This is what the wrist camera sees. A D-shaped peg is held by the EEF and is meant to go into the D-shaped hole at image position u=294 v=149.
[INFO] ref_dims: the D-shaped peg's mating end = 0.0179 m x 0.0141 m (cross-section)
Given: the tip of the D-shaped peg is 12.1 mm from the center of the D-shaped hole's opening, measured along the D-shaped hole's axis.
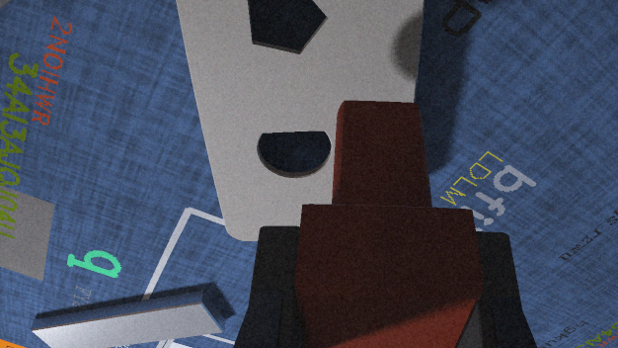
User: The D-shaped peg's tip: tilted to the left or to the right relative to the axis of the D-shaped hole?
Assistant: Right

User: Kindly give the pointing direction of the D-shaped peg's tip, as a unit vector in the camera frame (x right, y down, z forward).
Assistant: [0.03, -0.85, 0.53]

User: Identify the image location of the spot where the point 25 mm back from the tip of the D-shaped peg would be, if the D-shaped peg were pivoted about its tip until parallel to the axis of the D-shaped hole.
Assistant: [391, 199]

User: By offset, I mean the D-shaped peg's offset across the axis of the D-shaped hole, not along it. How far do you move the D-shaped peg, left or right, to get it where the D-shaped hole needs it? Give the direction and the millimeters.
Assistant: 20 mm left

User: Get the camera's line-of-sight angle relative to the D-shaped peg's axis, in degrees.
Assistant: 39.3

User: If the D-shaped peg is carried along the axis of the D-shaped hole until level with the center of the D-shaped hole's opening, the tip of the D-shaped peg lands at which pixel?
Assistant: [374, 90]

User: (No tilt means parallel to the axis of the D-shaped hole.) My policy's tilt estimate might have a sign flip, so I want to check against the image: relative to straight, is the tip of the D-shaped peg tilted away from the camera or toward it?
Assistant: The tip is tilted toward the camera.

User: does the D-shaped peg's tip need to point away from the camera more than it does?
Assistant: yes

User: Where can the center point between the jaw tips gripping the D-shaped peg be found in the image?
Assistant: [382, 259]

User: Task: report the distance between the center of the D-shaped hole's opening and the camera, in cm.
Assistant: 12.7 cm

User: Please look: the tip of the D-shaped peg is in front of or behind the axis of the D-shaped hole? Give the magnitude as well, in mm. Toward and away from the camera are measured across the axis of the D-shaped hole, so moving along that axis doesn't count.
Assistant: 17 mm in front

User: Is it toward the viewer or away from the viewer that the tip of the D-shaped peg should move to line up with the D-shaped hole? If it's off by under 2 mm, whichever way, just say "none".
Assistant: Away

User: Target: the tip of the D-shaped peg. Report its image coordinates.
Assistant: [379, 119]
